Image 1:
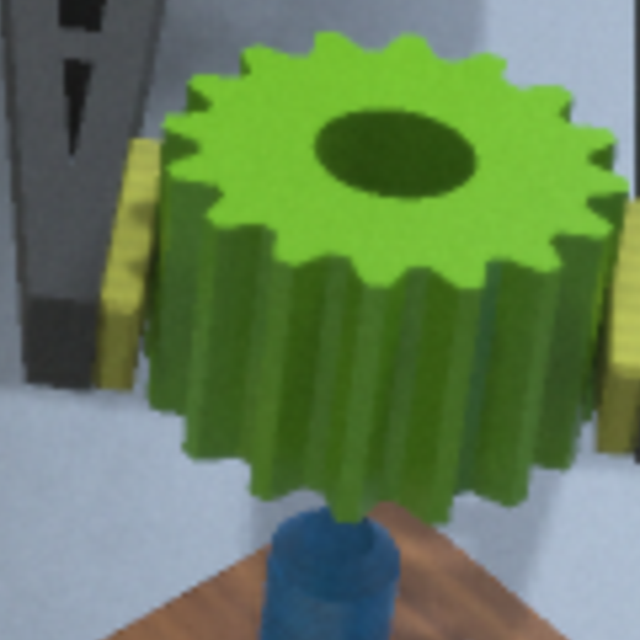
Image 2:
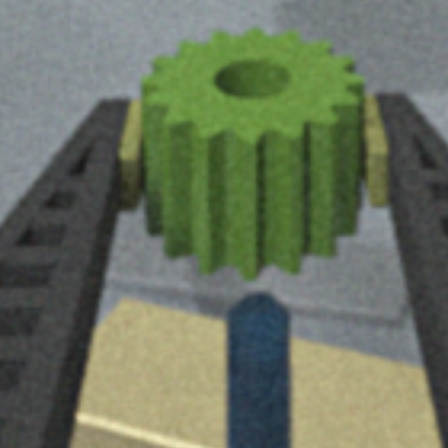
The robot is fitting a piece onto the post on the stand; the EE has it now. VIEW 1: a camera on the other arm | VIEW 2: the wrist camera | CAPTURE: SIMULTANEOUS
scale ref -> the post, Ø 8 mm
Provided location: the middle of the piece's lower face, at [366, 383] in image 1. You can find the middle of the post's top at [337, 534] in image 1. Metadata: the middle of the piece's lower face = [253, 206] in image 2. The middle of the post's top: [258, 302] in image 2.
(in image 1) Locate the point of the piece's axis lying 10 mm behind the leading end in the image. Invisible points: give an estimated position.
[384, 241]

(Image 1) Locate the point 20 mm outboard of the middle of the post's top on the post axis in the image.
[370, 283]

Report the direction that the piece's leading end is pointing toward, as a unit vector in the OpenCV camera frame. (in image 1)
[-0.06, 0.87, 0.48]

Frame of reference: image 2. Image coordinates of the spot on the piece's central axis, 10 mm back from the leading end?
[252, 126]

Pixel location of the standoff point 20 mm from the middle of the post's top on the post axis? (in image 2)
[257, 135]

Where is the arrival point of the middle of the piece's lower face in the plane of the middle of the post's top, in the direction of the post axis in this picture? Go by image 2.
[253, 305]

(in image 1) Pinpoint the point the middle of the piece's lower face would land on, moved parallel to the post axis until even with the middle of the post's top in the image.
[347, 528]

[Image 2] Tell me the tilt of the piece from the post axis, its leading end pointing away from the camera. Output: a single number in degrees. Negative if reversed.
6
